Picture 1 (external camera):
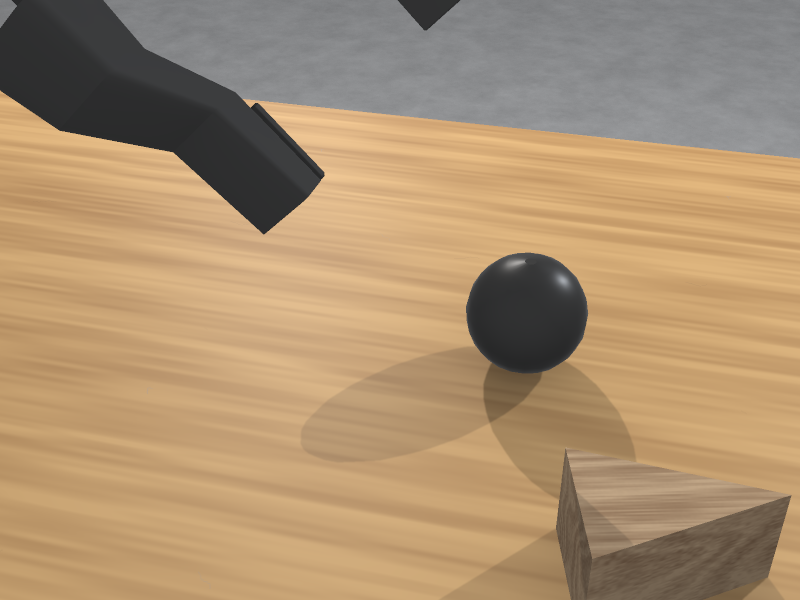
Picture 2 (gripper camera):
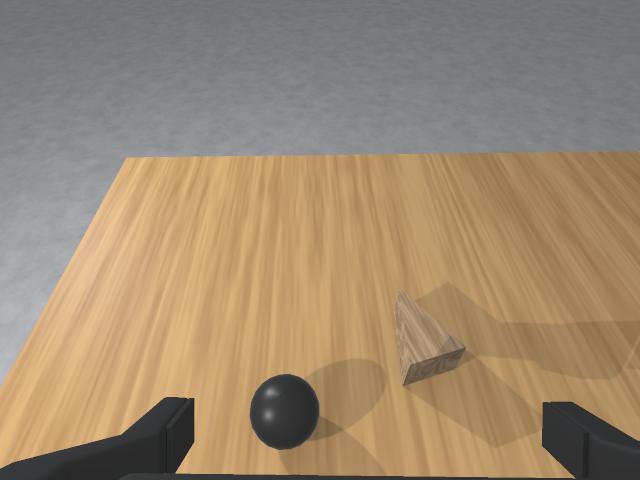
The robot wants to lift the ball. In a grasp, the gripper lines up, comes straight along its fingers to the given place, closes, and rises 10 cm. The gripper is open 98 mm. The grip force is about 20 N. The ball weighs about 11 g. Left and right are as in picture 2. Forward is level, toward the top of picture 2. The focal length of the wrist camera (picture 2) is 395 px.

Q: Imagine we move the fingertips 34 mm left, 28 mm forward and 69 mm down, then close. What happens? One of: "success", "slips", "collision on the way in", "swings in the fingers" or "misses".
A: success

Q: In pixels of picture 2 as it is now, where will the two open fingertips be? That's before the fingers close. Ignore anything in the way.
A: (168, 412) and (382, 415)
